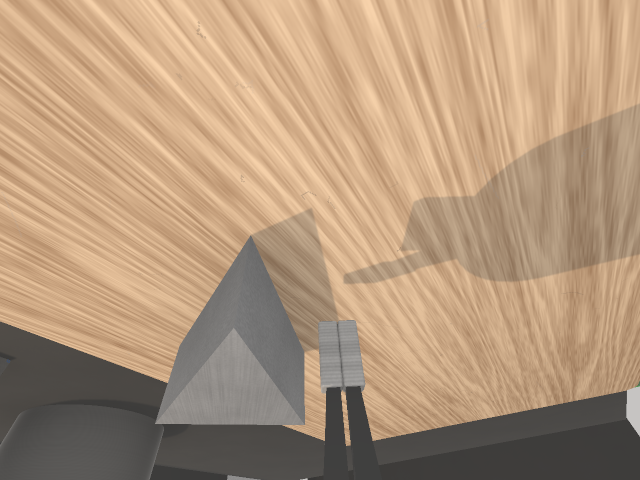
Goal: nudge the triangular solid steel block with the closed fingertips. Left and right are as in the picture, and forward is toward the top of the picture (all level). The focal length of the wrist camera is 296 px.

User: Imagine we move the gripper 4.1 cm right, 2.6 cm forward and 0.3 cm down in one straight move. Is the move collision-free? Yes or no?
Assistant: Yes

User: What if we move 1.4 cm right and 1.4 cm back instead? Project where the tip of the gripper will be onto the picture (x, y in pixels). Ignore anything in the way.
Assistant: (365, 339)
